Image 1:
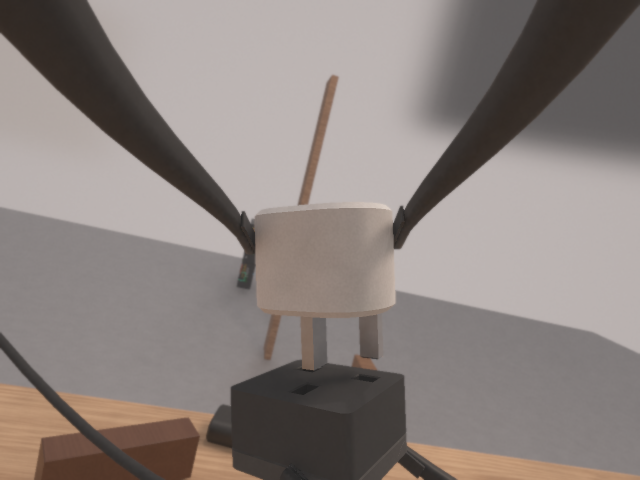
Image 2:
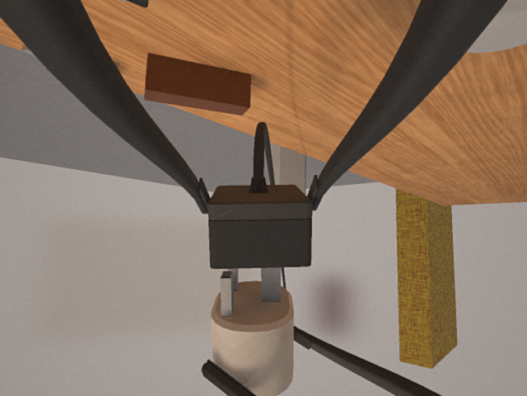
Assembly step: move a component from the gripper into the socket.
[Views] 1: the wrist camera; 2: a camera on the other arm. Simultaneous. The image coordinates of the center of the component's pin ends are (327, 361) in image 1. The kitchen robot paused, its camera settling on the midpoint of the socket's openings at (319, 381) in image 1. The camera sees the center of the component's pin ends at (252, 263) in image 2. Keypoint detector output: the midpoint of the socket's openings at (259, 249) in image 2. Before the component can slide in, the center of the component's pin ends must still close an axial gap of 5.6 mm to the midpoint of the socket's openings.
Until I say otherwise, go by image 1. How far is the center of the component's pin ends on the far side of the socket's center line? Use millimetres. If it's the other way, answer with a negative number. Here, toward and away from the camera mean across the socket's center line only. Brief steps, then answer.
Image 1: tip at (327, 361), socket at (319, 381)
Image 2: tip at (252, 263), socket at (259, 249)
Let g be the gap along the axis, d the offset away from image 1's camera, and s the offset to the right in image 1
s ≈ 2.7 mm
In image 1 it looks 5.8 mm out along the axis: 0.95 g + 0.3 d = 5.8
In image 2 it looks -2.6 mm across the axis (right is positive): -0.85 d - 0.53 s = -2.6
Solving: g = 5.7 mm, d = 1.4 mm
=> 1.4
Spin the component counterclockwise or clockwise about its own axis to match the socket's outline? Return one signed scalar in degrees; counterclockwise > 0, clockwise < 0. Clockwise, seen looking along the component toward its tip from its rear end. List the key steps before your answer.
Across its tip, its midline runs from (289, 356) to (369, 366)
Matched to the socket, that would run from (291, 356) to (367, 367)
So it's rolled about 4° counterclockwise
=> -4
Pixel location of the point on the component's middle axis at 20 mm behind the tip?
(325, 296)
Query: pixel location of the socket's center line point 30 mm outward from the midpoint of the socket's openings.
(316, 283)
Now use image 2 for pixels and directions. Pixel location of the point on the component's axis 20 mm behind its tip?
(253, 308)
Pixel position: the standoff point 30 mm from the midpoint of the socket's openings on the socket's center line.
(259, 316)
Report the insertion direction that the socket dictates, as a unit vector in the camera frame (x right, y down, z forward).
[-0.01, -0.98, -0.18]
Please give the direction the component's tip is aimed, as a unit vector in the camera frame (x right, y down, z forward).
[-0.01, -0.98, -0.18]
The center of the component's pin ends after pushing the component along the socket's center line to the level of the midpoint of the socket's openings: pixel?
(252, 250)
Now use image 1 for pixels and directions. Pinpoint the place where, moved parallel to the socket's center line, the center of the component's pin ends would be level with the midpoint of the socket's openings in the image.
(327, 379)
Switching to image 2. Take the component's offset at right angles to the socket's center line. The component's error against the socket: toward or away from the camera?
Toward
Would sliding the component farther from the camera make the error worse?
No
